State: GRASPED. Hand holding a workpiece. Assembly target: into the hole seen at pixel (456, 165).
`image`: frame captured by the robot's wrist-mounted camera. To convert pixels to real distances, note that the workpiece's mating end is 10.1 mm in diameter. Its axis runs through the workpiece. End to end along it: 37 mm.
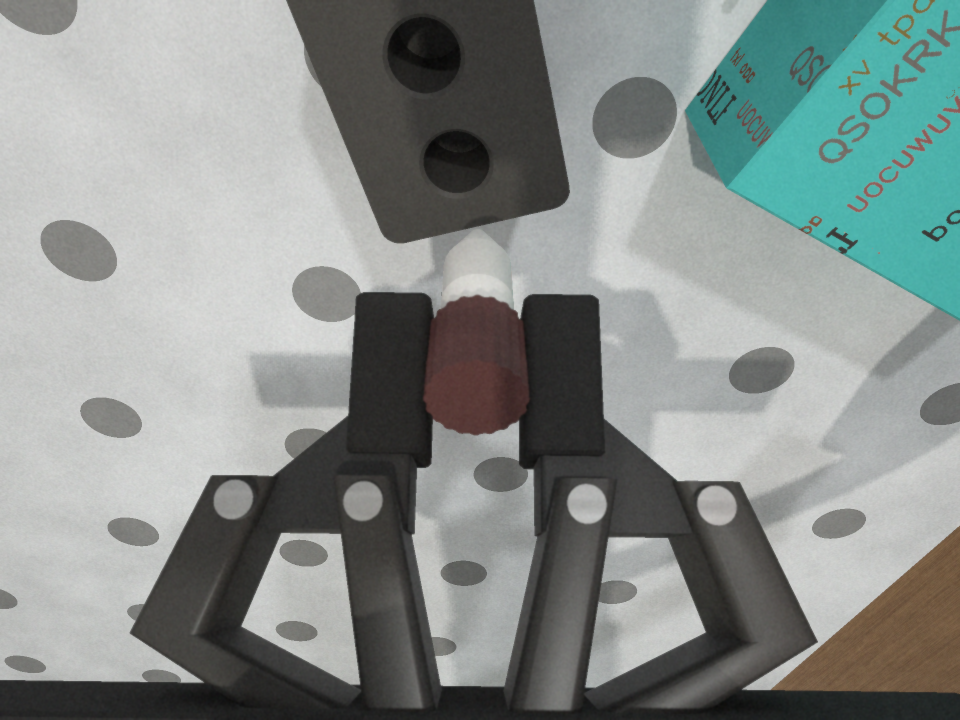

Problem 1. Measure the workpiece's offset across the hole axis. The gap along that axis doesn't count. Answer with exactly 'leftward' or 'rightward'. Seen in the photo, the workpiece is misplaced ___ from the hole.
rightward
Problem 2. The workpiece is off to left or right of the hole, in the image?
Right
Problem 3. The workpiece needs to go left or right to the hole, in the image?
Left
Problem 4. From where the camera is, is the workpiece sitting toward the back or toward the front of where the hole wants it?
back
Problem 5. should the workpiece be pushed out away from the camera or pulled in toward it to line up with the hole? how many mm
pulled in toward the camera, 7.0 mm
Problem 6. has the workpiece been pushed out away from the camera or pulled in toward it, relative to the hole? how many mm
pushed out away from the camera, 7.0 mm
